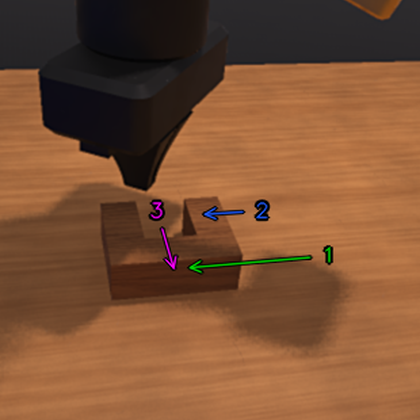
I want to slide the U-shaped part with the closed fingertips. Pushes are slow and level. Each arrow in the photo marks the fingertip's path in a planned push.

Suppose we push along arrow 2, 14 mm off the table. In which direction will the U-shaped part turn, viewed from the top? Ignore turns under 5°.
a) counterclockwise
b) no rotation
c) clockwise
a

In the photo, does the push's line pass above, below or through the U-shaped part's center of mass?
Above it

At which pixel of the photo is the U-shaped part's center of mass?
(168, 249)

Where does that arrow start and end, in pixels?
From (243, 211) to (205, 214)
